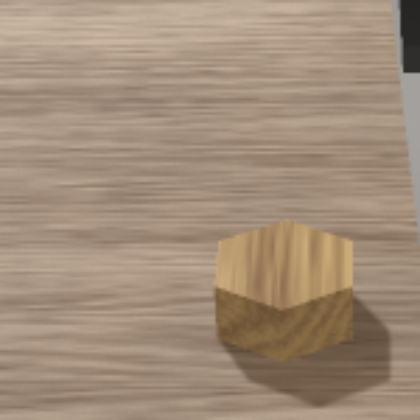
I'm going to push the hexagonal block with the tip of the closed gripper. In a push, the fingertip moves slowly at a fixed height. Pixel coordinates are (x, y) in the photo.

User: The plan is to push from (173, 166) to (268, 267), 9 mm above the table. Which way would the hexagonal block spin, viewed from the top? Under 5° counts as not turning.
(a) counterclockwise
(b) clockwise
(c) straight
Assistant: c
